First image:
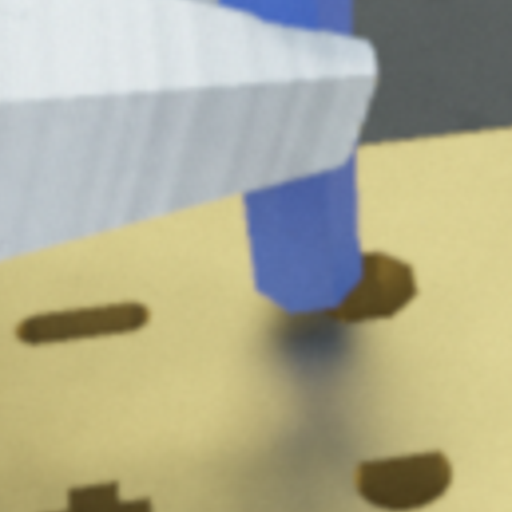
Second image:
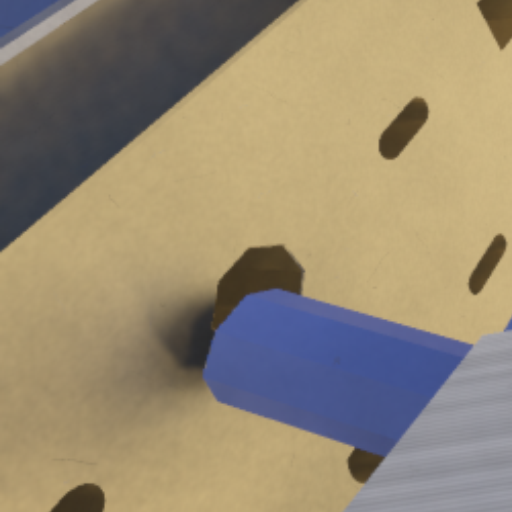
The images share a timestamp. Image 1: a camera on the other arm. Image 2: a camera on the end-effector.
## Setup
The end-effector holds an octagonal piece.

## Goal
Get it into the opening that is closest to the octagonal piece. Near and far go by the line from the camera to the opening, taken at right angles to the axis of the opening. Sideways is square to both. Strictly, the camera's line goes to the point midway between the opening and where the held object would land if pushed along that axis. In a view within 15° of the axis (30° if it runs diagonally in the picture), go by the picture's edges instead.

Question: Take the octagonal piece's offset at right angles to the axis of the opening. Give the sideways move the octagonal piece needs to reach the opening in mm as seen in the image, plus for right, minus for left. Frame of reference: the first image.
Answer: +6.2 mm
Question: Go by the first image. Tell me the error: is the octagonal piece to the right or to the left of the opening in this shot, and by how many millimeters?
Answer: To the left, 6.2 millimeters
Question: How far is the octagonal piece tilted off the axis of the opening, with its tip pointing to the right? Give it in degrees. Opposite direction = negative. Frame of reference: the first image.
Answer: -1.2
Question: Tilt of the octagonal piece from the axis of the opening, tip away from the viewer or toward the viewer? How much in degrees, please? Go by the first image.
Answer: 16.9° away
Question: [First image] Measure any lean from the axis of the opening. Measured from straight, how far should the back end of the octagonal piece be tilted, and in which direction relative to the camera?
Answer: 16.9°, away from the camera
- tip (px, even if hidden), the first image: (305, 269)
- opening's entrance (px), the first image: (362, 285)
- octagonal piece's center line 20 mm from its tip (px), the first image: (297, 167)
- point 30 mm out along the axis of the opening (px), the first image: (344, 73)
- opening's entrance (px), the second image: (260, 297)
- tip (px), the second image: (242, 341)
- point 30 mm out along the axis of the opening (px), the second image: (442, 310)
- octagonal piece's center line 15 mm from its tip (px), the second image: (348, 373)
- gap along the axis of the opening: 3.5 mm
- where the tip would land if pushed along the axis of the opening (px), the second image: (223, 339)
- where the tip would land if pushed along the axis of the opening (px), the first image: (308, 291)
